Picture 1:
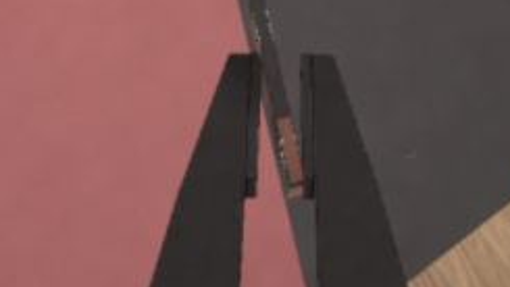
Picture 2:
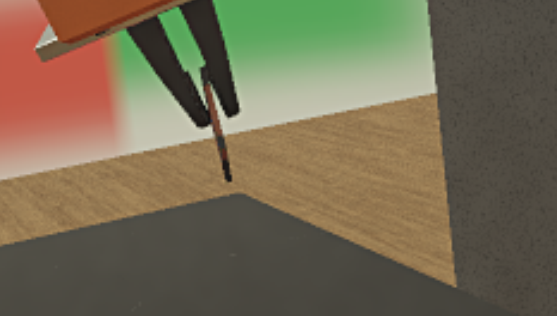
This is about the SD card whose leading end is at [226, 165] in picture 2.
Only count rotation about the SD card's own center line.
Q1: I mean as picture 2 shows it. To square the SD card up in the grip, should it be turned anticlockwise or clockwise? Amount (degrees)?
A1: 14.8° anticlockwise
